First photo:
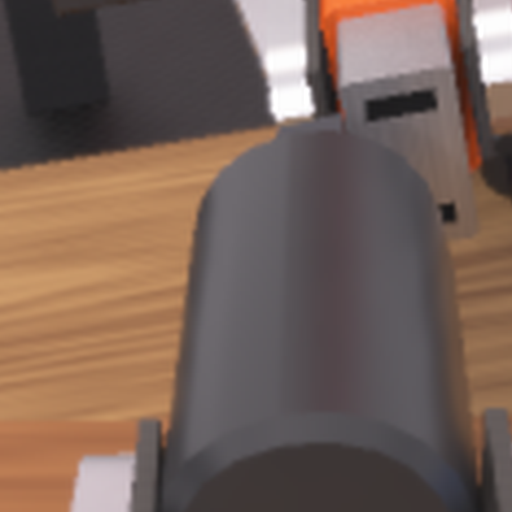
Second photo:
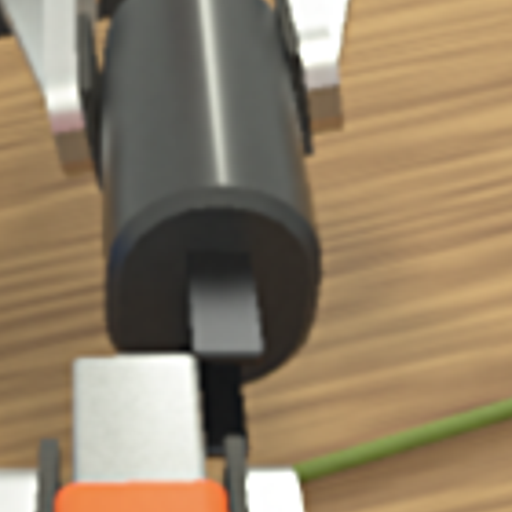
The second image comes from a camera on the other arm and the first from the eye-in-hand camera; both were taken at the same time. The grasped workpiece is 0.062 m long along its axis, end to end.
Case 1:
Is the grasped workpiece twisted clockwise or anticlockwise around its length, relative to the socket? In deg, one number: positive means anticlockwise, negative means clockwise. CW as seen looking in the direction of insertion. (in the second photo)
3

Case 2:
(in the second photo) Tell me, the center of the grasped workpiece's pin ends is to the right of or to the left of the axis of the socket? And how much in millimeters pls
8.5 mm right

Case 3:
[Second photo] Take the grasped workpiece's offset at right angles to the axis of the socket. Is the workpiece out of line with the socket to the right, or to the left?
right

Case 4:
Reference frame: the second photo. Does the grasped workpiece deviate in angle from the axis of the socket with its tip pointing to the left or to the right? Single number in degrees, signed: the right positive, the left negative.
-1

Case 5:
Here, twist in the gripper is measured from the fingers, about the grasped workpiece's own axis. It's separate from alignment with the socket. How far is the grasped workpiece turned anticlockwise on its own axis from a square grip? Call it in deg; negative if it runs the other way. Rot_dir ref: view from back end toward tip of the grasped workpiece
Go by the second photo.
12
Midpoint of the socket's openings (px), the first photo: (411, 162)
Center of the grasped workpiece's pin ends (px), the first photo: (326, 183)
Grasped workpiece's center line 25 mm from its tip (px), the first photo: (326, 312)
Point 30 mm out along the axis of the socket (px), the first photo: (428, 316)
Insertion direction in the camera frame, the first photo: [0.01, -0.55, 0.84]
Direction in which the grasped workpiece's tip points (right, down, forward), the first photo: [0.01, -0.55, 0.83]
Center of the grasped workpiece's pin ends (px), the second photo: (222, 409)
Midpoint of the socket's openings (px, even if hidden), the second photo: (135, 431)
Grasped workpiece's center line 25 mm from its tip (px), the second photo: (208, 249)
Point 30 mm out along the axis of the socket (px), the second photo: (126, 238)
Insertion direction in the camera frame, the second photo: [0.03, 0.69, -0.72]
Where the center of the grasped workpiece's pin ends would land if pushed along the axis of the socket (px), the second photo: (224, 425)
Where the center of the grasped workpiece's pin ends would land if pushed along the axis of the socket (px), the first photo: (325, 173)
